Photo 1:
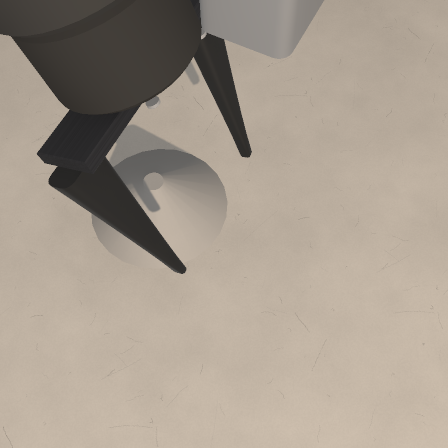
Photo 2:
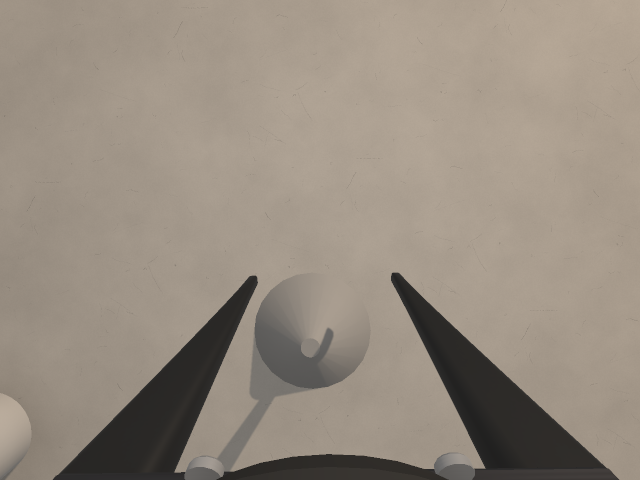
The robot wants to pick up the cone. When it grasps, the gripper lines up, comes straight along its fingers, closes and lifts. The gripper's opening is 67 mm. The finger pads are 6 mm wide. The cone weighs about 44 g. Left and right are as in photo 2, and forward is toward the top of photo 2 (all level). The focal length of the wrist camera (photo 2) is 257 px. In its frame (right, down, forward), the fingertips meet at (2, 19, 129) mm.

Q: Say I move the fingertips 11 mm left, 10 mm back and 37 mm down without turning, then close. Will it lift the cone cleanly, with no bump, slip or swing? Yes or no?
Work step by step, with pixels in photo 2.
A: Open fingertips: (255, 286) and (359, 284)
Their height above the table: 5 mm
Way in: clear.
The fingers overlap it by 6 mm from their tips.
They only catch its edge, so the first finger pushes it aside.
Answer: No

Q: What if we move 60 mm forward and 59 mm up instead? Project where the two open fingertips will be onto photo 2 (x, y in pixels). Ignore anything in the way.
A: (201, 92) and (449, 85)

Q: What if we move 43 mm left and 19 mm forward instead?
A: (171, 242) and (304, 239)

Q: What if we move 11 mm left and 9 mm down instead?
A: (240, 277) and (365, 274)

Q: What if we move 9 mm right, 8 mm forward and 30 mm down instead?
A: (284, 259) and (392, 256)
